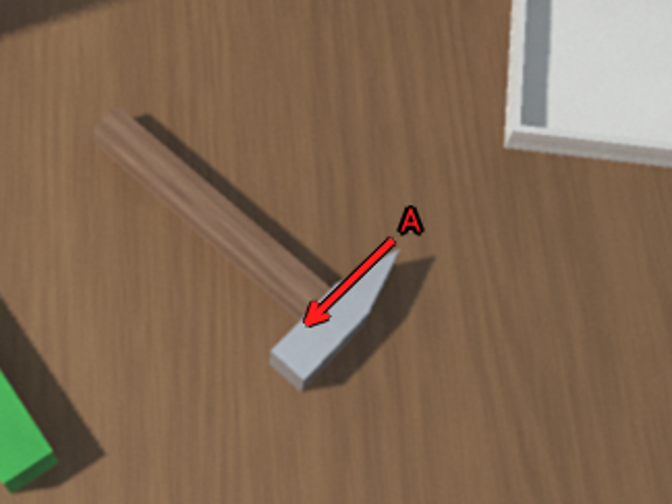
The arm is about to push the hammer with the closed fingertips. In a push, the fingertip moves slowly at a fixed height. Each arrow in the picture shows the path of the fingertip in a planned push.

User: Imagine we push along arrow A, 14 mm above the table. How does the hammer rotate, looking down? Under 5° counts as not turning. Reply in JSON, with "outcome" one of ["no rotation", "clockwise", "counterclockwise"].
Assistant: {"outcome": "no rotation"}
